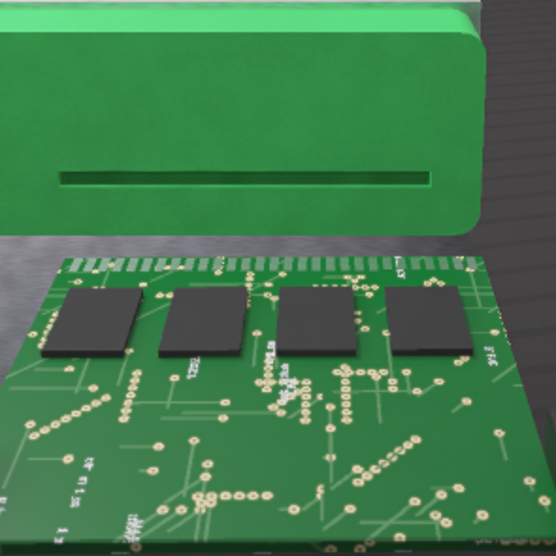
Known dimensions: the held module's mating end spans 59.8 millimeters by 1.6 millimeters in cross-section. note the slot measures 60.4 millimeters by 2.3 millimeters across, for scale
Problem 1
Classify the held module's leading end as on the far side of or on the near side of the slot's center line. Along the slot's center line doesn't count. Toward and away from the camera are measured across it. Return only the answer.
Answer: far side
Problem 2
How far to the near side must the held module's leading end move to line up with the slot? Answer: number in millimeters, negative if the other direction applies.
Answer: 2.4
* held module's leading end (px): (274, 261)
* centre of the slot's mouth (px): (244, 179)
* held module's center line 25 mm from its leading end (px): (264, 366)
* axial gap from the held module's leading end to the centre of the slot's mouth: 20.8 mm
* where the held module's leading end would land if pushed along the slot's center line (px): (280, 197)
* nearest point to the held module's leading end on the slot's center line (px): (232, 240)
